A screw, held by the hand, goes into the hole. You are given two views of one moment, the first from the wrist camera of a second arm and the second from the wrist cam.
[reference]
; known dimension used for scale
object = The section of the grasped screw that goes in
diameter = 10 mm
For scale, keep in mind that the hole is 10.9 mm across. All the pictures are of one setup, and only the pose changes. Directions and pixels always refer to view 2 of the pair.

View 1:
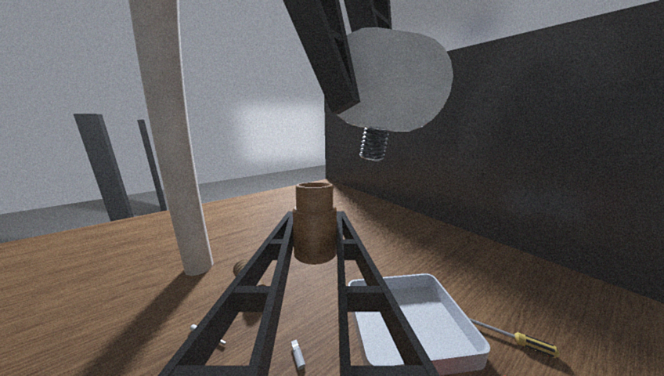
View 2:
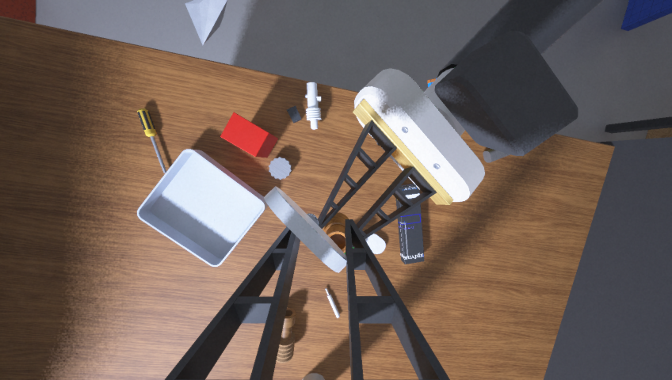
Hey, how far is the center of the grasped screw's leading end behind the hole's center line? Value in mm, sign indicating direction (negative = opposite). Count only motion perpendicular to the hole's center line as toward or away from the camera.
-15.1

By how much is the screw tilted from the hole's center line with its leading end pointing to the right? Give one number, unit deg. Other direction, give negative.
-4

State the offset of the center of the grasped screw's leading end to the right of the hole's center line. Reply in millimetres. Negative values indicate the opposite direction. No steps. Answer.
-17.6

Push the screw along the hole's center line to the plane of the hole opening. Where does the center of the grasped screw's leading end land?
[311, 215]

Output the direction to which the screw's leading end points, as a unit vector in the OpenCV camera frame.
[-0.10, 0.05, 0.99]

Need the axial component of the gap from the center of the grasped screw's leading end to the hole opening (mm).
11.4 mm

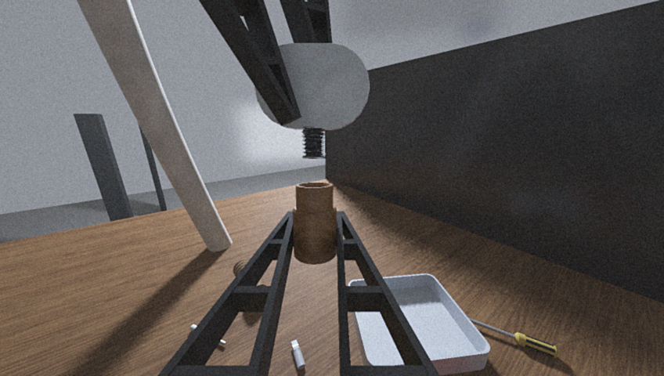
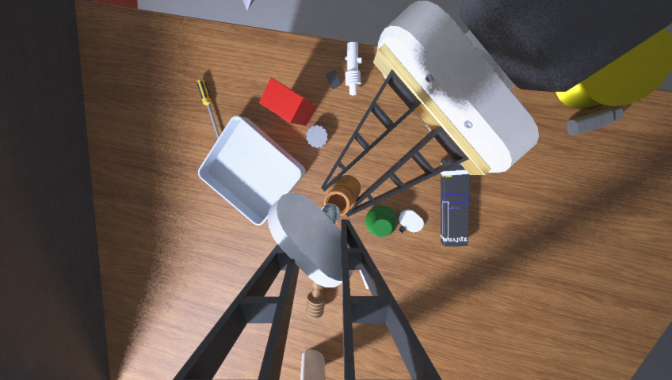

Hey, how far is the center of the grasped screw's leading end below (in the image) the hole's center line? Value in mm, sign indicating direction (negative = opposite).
0.4

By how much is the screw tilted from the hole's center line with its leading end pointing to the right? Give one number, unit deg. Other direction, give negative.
0

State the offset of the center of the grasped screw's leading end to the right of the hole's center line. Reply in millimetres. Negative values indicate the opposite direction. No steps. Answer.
-0.1

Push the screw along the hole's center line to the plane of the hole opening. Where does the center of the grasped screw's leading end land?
[336, 204]

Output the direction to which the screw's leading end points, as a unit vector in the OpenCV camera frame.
[0.25, -0.31, 0.92]

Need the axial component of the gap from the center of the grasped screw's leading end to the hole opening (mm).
10.8 mm

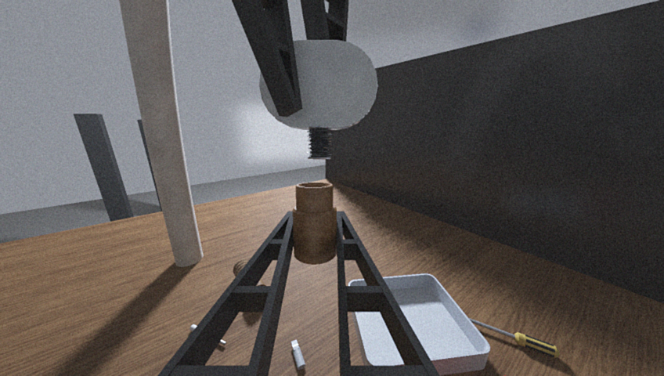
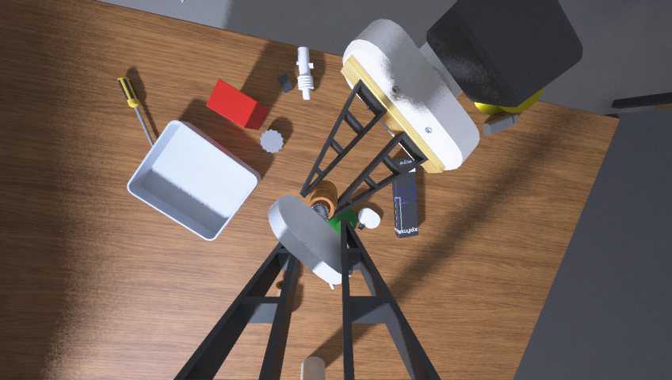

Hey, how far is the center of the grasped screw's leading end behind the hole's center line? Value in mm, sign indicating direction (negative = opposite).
-3.0

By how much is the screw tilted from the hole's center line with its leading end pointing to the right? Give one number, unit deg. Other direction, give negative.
0

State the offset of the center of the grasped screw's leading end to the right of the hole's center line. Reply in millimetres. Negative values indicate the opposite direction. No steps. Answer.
-0.7

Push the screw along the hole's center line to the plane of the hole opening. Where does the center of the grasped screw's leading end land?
[320, 204]

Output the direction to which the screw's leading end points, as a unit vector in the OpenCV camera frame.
[0.01, -0.31, 0.95]

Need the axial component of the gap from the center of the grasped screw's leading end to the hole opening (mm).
10.8 mm
